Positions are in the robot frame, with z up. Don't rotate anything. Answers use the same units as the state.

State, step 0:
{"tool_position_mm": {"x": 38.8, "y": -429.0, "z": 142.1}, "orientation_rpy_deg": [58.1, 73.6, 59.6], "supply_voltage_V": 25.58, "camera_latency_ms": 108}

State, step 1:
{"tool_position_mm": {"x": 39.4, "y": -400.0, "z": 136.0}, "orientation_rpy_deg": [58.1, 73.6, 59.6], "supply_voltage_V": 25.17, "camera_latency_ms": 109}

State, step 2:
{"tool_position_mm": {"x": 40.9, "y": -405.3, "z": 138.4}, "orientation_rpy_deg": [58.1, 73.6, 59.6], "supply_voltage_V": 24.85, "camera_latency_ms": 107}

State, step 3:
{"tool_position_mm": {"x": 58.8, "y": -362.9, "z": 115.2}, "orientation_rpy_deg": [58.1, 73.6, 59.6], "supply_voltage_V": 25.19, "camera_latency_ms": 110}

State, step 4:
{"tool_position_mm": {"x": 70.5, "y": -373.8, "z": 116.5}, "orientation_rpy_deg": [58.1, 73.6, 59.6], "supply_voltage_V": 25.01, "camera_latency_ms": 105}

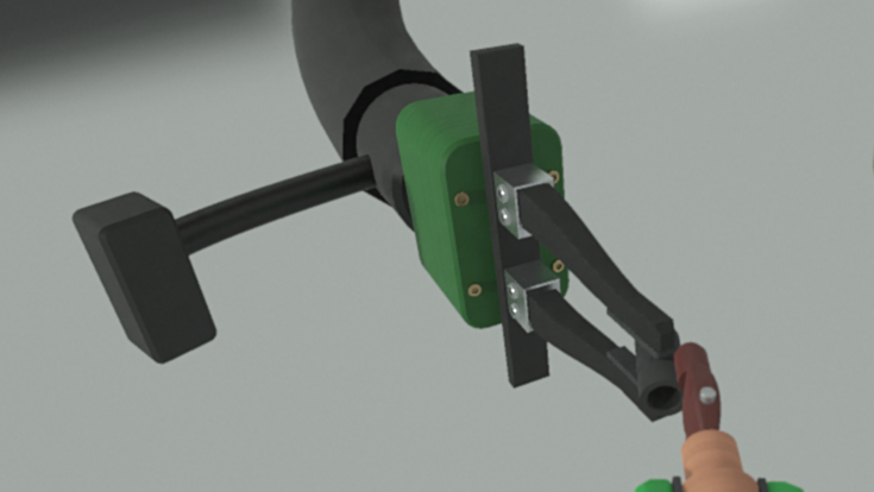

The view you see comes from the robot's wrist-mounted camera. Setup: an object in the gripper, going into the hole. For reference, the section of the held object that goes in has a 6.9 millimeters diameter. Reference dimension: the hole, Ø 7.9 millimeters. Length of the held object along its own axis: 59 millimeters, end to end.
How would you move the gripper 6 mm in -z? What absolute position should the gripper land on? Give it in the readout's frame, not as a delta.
{"x": 70.5, "y": -373.8, "z": 110.5}
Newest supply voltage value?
25.01 V
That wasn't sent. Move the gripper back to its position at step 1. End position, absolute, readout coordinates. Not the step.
{"x": 39.4, "y": -400.0, "z": 136.0}
